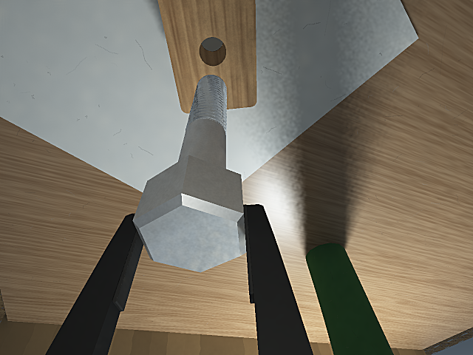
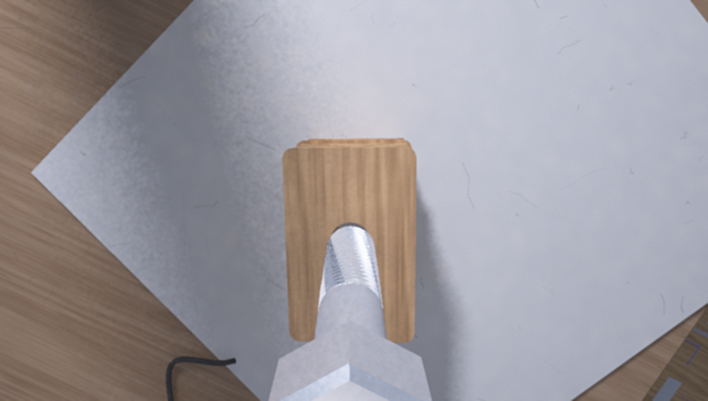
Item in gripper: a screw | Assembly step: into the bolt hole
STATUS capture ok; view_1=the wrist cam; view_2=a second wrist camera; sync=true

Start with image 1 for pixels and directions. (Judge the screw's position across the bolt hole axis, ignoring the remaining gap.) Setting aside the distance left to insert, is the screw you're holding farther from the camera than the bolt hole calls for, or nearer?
Farther
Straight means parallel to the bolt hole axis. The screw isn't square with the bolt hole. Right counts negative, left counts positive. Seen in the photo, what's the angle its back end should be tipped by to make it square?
-3.5°
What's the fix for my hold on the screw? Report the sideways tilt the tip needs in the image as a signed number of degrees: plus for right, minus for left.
-3.5°
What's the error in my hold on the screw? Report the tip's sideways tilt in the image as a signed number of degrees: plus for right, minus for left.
3.5°
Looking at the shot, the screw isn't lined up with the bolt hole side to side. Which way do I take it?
Right
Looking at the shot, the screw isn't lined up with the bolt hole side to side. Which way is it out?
Left
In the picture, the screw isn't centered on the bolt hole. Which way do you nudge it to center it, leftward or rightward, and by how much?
Rightward, 2.2 mm
